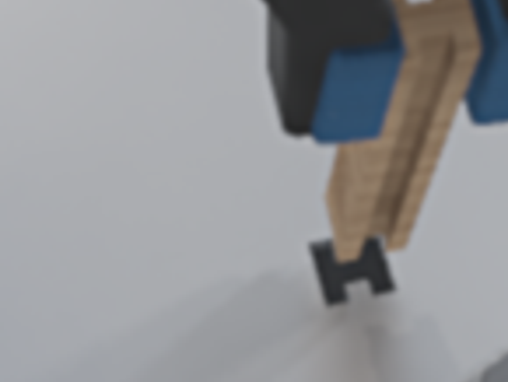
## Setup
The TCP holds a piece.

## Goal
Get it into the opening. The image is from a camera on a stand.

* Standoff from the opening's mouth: 9 mm
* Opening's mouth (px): (352, 266)
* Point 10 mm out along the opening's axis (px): (355, 227)
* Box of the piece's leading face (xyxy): [325, 187, 404, 259]
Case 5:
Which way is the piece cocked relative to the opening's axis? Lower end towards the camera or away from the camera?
Away
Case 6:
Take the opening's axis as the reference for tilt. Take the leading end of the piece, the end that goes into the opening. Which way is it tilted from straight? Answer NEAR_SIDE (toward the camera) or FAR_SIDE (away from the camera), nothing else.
FAR_SIDE
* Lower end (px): (364, 223)
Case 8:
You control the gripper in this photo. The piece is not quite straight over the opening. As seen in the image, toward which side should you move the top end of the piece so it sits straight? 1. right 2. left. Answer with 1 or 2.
2
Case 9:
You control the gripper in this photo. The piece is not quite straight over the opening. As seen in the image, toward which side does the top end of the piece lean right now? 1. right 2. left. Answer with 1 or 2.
1
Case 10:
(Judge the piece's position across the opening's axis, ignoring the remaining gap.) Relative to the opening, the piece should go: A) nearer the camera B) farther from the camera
A
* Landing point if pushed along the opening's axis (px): (361, 259)
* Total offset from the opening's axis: 1 mm
